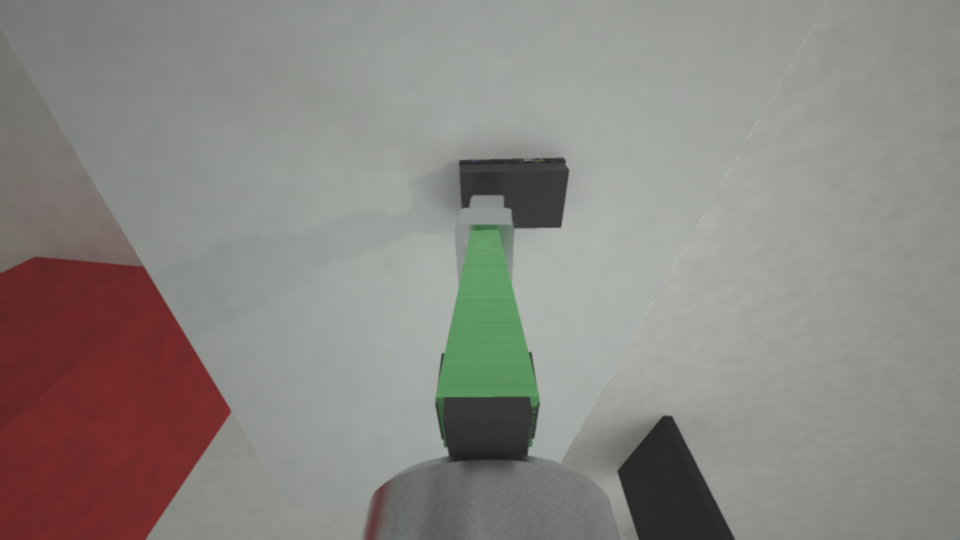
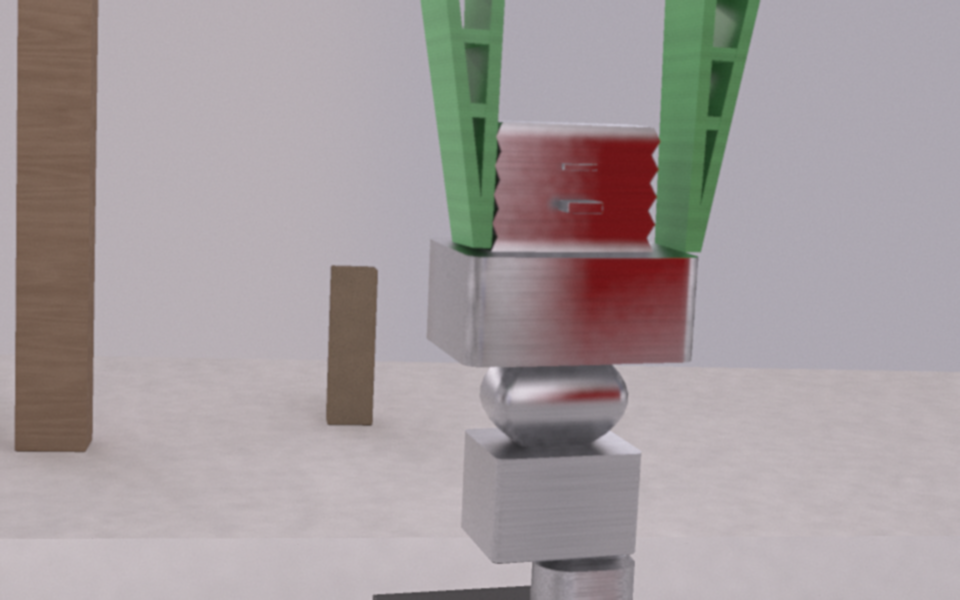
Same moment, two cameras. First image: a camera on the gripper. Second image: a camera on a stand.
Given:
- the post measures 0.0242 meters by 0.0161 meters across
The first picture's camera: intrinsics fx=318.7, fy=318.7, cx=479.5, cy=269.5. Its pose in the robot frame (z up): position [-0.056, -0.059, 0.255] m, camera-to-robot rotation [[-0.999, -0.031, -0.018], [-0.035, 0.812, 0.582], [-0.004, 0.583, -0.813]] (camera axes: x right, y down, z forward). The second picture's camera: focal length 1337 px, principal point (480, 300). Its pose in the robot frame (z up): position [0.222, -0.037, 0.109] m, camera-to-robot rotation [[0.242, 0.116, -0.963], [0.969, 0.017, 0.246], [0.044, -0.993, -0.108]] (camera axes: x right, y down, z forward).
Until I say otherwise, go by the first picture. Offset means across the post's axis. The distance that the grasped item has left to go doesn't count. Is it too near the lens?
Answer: Yes
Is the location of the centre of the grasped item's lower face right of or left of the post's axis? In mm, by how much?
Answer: 3.1 mm right
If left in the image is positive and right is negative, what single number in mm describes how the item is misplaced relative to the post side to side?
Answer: -3.1 mm
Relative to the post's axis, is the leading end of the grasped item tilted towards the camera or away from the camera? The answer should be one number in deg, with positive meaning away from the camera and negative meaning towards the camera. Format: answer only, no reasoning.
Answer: +1
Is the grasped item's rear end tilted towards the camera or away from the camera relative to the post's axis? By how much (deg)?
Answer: 1 deg towards
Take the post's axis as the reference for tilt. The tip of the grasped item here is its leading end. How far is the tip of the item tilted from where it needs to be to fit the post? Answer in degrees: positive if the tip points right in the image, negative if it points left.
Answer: +3°
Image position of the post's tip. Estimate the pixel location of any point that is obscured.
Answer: (484, 224)
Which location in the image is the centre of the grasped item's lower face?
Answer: (487, 216)
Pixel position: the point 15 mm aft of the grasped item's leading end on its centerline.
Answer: (487, 224)
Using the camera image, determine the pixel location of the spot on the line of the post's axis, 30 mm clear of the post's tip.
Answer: (484, 242)
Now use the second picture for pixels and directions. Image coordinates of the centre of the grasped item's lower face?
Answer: (546, 540)
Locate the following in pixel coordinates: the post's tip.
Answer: (584, 552)
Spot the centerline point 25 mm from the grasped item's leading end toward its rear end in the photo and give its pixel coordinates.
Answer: (551, 434)
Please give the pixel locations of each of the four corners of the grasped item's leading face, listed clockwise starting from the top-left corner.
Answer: (458, 526), (594, 517), (638, 554), (492, 564)
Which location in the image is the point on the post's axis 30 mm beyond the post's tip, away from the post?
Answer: (591, 424)
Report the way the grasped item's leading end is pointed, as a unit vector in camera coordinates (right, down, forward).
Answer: [-0.04, 0.99, 0.16]
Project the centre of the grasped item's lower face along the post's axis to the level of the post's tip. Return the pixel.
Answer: (545, 549)
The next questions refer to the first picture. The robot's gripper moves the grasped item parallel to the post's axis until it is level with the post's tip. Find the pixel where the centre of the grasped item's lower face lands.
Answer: (487, 214)
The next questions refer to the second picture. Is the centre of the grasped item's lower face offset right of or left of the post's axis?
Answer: left
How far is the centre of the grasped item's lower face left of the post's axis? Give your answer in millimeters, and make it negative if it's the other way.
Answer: +8.8
